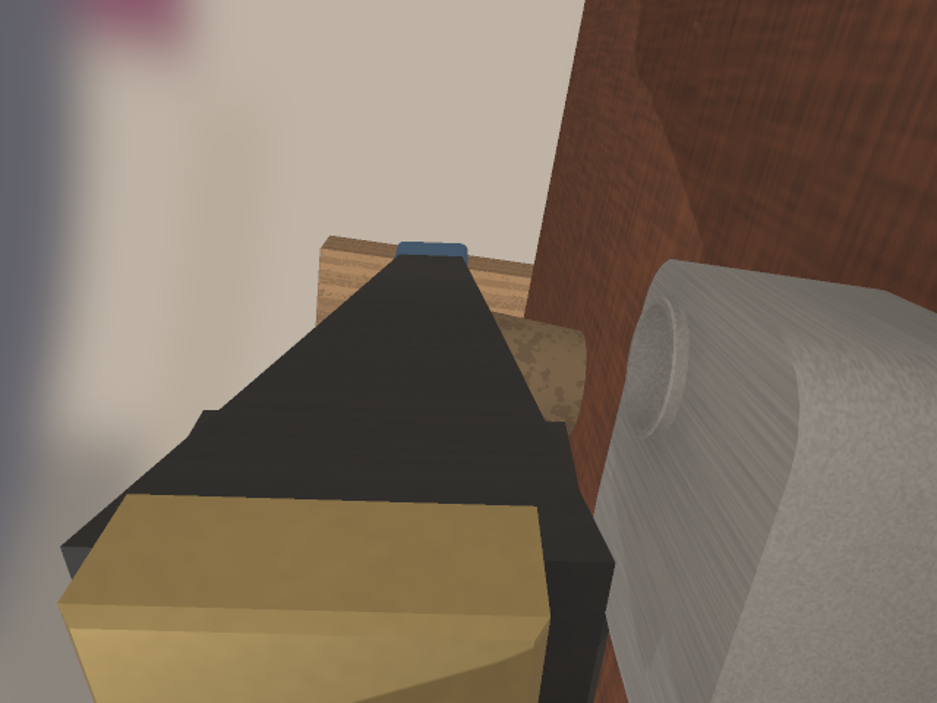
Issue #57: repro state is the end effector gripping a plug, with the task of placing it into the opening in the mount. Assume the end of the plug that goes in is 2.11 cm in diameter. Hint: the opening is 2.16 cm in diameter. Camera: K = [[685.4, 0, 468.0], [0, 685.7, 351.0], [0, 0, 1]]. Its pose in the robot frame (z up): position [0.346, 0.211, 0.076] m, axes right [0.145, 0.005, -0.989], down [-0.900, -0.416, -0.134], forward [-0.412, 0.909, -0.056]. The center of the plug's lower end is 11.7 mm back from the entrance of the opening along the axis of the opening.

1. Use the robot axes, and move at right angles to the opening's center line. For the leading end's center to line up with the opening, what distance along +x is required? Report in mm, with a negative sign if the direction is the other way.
5.5
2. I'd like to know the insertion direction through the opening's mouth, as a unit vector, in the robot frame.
[0.00, 0.00, -1.00]
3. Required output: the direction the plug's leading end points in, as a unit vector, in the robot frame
[0.00, 0.00, -1.00]
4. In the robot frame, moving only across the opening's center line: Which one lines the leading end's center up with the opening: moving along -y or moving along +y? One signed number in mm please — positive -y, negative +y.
1.0
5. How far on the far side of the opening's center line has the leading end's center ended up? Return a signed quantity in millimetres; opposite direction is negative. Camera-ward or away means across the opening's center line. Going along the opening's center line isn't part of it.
3.2
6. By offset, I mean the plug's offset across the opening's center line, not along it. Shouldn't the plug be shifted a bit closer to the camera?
Yes
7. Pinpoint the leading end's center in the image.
(572, 383)
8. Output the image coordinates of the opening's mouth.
(647, 366)
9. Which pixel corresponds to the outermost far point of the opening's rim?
(628, 365)
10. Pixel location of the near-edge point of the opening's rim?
(669, 368)
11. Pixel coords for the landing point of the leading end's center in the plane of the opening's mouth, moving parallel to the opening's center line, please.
(637, 392)
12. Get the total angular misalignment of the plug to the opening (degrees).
0
